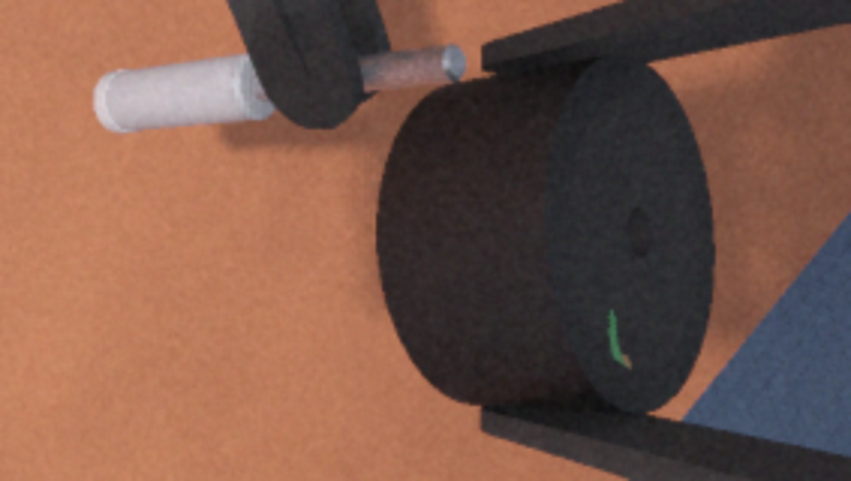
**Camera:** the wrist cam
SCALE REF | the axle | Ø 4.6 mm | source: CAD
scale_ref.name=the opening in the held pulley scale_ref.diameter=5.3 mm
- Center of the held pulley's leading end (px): (473, 242)
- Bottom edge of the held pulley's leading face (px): (488, 402)
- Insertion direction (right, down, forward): [-0.74, 0.01, 0.68]
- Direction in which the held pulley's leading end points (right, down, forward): [-0.74, 0.07, 0.67]
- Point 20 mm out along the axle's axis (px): (612, 44)
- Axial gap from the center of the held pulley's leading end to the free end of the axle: 2.1 mm
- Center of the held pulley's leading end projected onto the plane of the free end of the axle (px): (458, 242)
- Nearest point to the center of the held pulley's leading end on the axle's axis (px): (472, 60)
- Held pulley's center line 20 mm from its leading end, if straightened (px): (631, 244)
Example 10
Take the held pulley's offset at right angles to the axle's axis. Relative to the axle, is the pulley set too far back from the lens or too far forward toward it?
Too far forward toward the lens, 1.6 mm.
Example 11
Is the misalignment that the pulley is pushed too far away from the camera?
No
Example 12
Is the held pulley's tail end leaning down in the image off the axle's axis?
No
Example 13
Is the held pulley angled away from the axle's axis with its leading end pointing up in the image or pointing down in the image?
Down
